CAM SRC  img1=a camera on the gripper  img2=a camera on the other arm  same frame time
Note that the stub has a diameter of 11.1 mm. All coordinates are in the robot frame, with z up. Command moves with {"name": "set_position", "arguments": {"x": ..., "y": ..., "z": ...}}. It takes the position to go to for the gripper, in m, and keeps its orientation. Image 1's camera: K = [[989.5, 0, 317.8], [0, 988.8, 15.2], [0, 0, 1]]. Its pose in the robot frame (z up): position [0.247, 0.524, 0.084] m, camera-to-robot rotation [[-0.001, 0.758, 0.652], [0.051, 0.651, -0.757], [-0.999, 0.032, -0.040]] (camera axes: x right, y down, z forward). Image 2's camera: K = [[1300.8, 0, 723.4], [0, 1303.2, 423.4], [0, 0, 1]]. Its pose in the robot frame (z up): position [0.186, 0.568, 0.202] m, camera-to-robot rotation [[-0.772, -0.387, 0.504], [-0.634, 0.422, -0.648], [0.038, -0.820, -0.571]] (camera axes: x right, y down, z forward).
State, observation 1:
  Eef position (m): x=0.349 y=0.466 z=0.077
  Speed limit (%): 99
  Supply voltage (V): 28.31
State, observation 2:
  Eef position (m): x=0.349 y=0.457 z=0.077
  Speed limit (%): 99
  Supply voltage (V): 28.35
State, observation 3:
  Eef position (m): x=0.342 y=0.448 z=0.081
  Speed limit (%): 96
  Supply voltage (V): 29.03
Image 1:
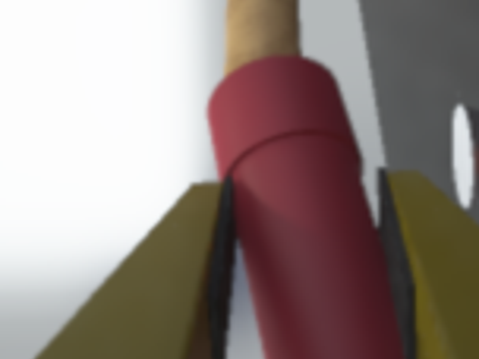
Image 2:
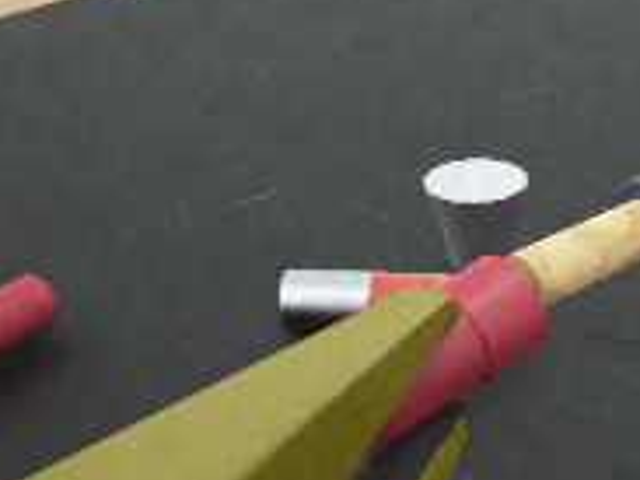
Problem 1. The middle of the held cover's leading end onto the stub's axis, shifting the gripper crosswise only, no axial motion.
{"name": "set_position", "arguments": {"x": 0.343, "y": 0.448, "z": 0.082}}
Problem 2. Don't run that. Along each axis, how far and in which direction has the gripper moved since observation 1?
x=-0.007 y=-0.018 z=0.004
